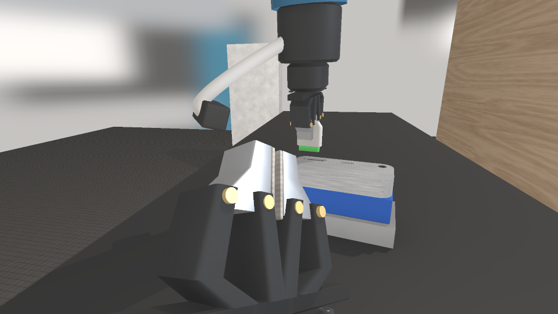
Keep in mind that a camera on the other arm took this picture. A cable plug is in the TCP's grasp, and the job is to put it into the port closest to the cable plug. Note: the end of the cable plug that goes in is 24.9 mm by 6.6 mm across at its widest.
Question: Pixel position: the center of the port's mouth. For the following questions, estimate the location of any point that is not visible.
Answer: [315, 159]

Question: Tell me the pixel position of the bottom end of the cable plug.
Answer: [309, 150]

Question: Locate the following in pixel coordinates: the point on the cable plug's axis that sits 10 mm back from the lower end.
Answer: [309, 142]

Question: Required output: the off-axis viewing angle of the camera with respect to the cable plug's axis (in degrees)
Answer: 77.8°

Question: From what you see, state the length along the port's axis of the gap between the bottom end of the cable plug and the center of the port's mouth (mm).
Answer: 9.4 mm

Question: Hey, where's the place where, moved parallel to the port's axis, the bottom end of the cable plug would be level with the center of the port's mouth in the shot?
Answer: [308, 158]

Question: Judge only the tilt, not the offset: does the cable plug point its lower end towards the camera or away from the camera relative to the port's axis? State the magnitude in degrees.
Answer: towards, 3.0°

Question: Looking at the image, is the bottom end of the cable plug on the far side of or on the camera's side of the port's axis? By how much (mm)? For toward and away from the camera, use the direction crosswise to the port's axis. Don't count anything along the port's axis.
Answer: Hard to tell from this view: probably between 9.0 mm to the camera's side and 8.0 mm to the far side. A closer look or another angle would help.

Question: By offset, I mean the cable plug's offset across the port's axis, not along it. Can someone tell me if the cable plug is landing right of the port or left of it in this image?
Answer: It's landing left of it.
